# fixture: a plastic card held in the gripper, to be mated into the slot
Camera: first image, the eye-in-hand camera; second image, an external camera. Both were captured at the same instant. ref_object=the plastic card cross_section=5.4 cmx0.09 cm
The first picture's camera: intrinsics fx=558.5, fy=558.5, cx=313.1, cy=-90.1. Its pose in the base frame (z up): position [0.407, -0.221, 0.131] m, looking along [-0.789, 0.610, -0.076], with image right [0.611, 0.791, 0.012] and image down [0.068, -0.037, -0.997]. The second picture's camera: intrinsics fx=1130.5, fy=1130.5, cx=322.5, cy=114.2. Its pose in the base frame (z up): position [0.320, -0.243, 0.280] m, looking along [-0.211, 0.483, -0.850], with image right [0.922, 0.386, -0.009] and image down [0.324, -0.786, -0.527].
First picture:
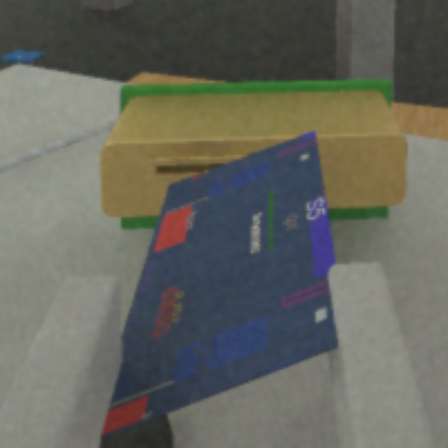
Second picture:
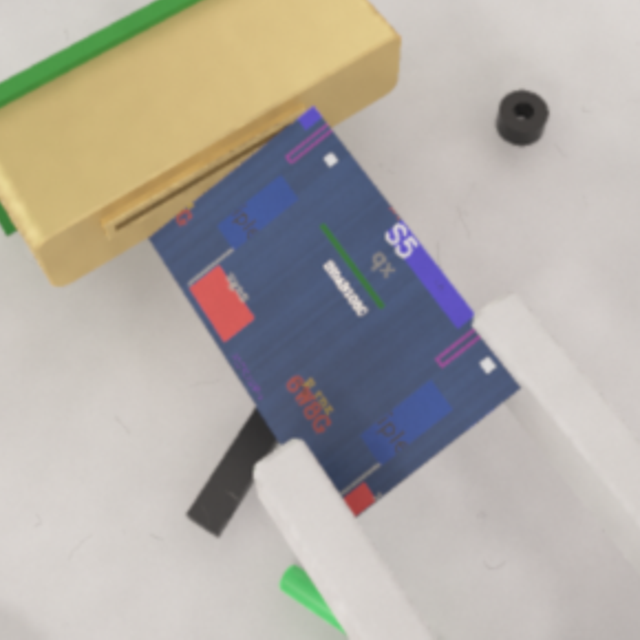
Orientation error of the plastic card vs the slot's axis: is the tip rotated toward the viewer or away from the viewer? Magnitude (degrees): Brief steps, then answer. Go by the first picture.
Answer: If it were straight, the plastic card would be seen about 28° from end-on
It's seen about 29° from end-on
Its back end leans 29 - 28 = 1° away from the viewer, so its tip points toward the viewer
Answer: 1° toward
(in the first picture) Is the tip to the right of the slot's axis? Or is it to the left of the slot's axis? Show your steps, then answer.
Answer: Tip at (242, 158), slot at (234, 167)
Gap along the axis ≈ 6.4 mm
Pushed straight in, it lands at (243, 148)
Its miss has a component of 7.1 px to the right
Scale that way ≈ 2.78 px/mm
Offset = 7.1 / 2.78 = 2.6 mm
Answer: Right
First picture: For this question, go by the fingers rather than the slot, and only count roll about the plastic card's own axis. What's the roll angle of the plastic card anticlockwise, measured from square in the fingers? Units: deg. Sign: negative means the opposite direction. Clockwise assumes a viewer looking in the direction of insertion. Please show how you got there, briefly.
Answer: Across its tip, its midline runs from (173, 183) to (311, 132)
Square in the fingers, that would run from (168, 160) to (315, 156)
So it's rolled about 20° anticlockwise
Answer: 20
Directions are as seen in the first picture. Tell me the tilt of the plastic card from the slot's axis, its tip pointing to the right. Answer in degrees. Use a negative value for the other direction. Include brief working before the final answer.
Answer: Tip at (242, 158)
50 mm back along its center line: (232, 260)
If it were straight, that would be at (235, 257)
The difference has a component of 2.5 px to the left
At about 3.85 px/mm, that's 2.5 / 3.85 = 0.6 mm
Its back end leans asin(0.6 / 50) = 1° that way, so its tip points to the right
Answer: 1
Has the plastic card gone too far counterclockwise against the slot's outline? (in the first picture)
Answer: Yes
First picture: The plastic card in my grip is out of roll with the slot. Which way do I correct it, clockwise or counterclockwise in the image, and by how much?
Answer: Clockwise, by 20°.
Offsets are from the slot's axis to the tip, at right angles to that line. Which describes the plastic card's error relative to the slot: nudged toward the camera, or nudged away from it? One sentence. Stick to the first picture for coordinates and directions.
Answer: It's nudged toward the camera.
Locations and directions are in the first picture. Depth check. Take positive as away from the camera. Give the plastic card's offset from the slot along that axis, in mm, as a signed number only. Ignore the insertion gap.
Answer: -7.0
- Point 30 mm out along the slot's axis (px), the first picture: (229, 219)
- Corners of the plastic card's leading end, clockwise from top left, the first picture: (172, 182), (311, 131), (312, 133), (173, 185)
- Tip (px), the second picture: (230, 172)
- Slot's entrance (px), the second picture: (209, 173)
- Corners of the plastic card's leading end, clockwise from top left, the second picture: (151, 234), (309, 108), (310, 109), (153, 235)
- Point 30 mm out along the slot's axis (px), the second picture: (272, 259)
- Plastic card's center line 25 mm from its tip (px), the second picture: (284, 247)
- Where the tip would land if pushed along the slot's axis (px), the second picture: (217, 154)
